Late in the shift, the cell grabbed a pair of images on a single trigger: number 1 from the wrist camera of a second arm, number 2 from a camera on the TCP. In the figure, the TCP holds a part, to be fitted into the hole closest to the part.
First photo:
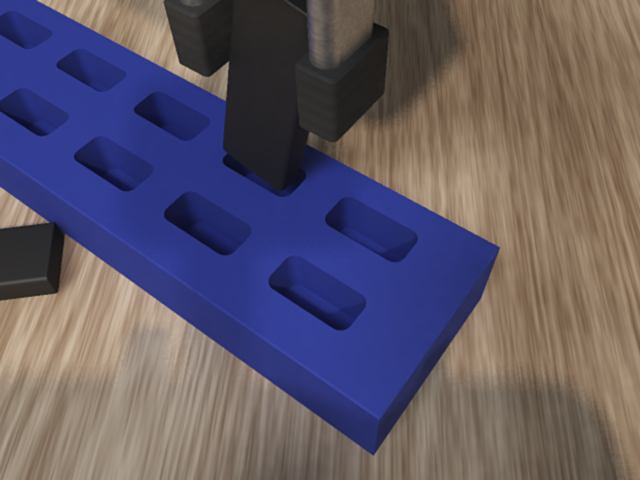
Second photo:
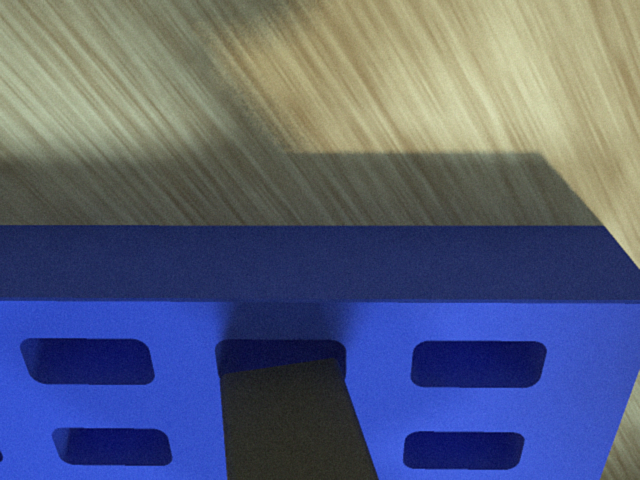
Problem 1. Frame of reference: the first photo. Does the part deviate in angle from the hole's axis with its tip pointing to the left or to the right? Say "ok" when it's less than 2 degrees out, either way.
left

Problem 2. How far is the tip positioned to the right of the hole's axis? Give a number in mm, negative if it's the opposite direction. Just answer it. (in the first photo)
-0.6

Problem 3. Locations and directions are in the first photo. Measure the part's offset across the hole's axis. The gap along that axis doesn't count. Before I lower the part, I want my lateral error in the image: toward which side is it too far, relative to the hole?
The left.

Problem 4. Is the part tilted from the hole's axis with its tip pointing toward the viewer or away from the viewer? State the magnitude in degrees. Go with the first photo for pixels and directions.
8 degrees away

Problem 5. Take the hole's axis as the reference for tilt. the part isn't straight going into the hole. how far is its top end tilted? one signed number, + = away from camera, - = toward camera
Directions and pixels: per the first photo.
-8°

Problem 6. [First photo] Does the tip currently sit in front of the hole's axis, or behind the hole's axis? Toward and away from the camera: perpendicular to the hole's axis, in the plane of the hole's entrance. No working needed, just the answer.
in front

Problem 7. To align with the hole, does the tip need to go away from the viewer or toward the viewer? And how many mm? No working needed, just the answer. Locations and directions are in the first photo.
0.8 mm away
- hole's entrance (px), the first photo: [264, 167]
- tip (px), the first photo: [260, 161]
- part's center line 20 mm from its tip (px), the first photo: [269, 104]
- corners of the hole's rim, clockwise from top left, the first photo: [218, 161], [244, 137], [310, 174], [284, 200]
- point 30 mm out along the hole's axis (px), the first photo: [250, 66]
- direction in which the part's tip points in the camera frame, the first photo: [-0.18, 0.47, 0.86]
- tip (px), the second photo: [280, 383]
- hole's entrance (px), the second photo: [281, 363]
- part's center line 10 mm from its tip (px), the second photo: [291, 433]
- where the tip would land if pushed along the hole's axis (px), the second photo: [282, 368]
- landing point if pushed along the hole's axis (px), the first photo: [261, 170]

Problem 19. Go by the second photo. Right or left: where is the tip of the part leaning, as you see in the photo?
left

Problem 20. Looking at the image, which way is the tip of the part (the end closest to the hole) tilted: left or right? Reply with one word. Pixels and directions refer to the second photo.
left

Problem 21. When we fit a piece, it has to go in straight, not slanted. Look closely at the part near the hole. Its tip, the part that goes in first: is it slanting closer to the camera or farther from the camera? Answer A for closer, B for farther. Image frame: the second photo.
B

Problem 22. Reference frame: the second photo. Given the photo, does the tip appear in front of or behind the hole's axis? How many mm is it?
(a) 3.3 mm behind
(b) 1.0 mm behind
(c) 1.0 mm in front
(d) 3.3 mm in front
b

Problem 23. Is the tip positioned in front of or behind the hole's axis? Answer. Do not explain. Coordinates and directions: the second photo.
behind
